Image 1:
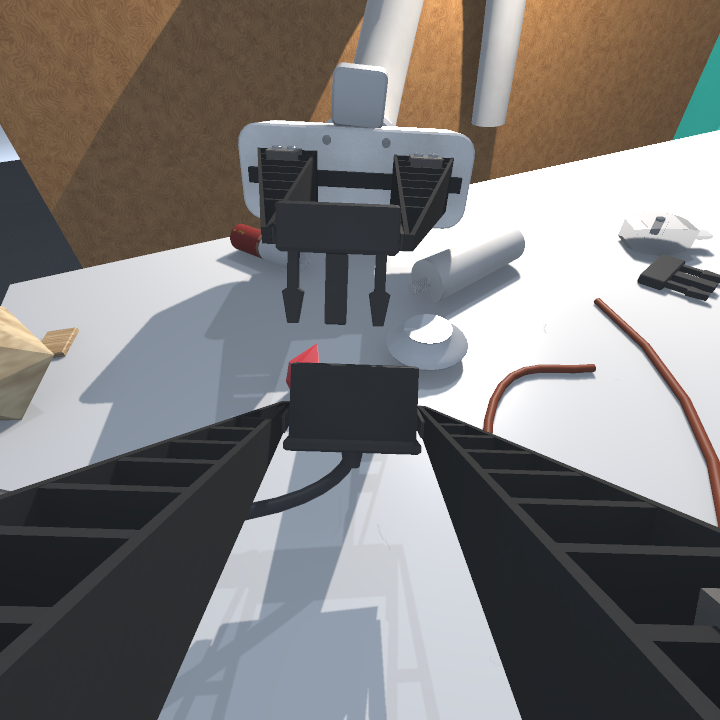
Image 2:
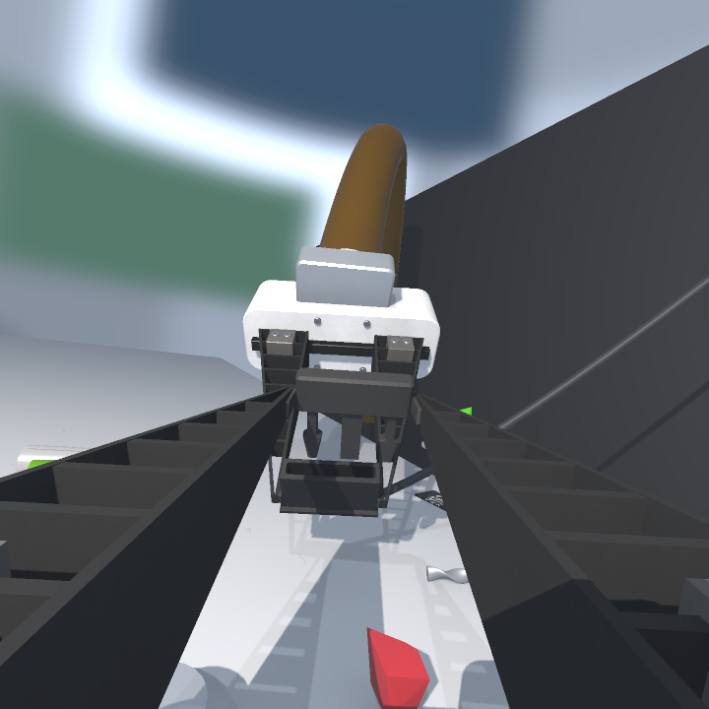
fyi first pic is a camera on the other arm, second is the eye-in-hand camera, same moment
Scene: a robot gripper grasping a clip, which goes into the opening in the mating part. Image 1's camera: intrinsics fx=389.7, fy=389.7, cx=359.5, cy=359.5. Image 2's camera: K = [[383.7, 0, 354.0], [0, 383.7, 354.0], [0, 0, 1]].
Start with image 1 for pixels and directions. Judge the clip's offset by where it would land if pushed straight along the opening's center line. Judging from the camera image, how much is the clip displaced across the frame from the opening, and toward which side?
7 mm toward the left
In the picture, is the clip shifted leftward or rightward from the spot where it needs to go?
It's shifted leftward.
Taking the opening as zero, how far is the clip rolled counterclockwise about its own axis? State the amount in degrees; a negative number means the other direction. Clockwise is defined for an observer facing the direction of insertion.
-1
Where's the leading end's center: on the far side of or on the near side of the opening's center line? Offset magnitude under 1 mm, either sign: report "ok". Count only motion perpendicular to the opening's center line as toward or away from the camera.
Far side
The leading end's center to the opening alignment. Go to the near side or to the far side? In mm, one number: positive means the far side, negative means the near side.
-2
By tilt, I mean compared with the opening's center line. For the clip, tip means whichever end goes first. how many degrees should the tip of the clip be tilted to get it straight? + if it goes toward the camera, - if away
+10°
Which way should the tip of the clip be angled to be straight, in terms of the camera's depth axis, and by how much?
Toward the camera, 10°
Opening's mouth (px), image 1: [355, 364]
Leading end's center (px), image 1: [335, 324]
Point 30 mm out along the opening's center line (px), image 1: [358, 276]
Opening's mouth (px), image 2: [330, 470]
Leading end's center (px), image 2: [349, 456]
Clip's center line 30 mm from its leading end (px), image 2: [353, 396]
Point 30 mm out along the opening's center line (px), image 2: [332, 426]
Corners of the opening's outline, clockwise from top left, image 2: [286, 462], [375, 466], [375, 478], [284, 473]
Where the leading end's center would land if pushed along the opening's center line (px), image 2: [348, 474]
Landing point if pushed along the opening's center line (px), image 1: [334, 363]
